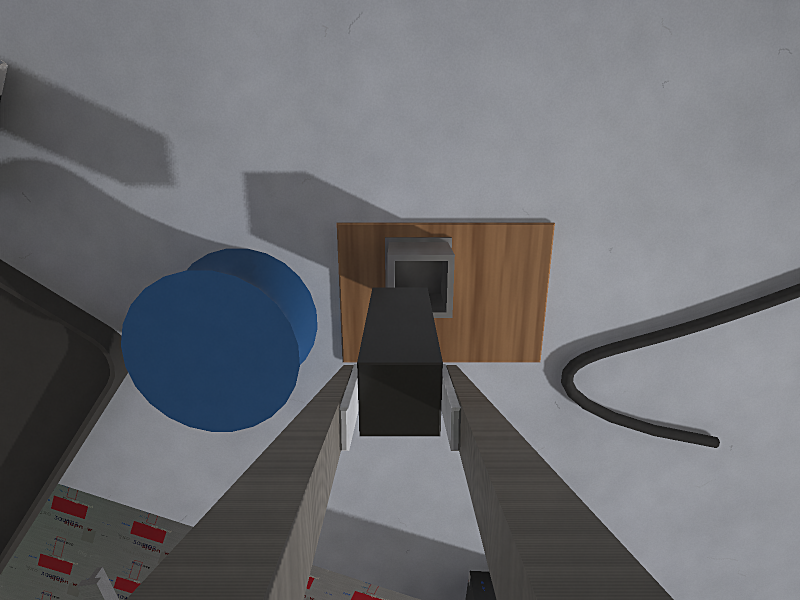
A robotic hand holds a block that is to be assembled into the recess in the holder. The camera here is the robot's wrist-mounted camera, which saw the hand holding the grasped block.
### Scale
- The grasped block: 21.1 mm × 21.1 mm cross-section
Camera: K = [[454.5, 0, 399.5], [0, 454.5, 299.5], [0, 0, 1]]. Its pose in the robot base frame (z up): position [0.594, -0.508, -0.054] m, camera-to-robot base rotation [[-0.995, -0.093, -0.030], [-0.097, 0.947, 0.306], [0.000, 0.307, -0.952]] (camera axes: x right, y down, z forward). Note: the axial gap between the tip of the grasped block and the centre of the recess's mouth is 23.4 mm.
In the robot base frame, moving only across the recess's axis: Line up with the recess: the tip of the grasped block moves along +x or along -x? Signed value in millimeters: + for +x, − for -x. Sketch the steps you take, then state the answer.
Move right ≈ 9.3 mm, along [-0.98, -0.17, 0.00]
Move to the far side ≈ -3.0 mm, along [-0.17, 0.98, 0.00]
x: 9.3 × -0.98 + -3.0 × -0.17 = -8.6 mm
Final answer: -8.6

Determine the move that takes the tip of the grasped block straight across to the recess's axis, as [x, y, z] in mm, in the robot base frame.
[-8.7, -4.6, 0.0]

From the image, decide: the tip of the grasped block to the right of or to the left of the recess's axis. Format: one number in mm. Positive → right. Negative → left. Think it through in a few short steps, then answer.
Tip at [400, 312], recess at [420, 287]
Gap along the axis ≈ 23.4 mm
Pushed straight in, it lands at [400, 295]
Its miss has a component of 21.2 px left
Scale that way ≈ 2.27 px/mm
Offset = 21.2 / 2.27 = 9.3 mm
Final answer: -9.3

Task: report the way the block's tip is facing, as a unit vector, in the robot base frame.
[0.00, 0.00, -1.00]

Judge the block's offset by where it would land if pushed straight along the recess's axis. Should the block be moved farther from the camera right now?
No

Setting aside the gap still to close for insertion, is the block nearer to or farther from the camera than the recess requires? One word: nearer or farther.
farther

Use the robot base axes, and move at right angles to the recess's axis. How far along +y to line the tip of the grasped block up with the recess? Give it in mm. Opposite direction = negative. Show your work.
Move right ≈ 9.3 mm, along [-0.98, -0.17, 0.00]
Move to the far side ≈ -3.0 mm, along [-0.17, 0.98, 0.00]
y: 9.3 × -0.17 + -3.0 × 0.98 = -4.5 mm
Final answer: -4.5
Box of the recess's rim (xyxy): [393, 261, 448, 312]
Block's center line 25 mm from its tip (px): [400, 337]
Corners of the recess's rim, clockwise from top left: [393, 261], [448, 261], [446, 312], [394, 312]
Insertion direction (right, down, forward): [0.00, -0.31, 0.95]
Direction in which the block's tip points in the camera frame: [0.00, -0.31, 0.95]
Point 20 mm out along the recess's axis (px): [422, 301]
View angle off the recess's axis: 16°
